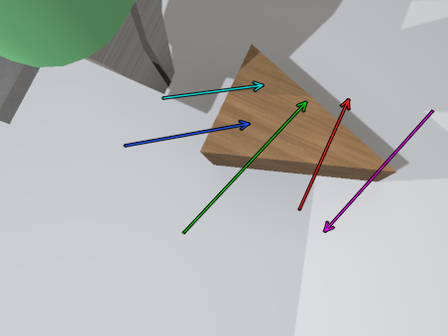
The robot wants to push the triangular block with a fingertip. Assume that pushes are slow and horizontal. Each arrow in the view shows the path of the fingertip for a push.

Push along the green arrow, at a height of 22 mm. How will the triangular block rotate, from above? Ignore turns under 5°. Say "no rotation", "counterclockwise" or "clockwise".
clockwise
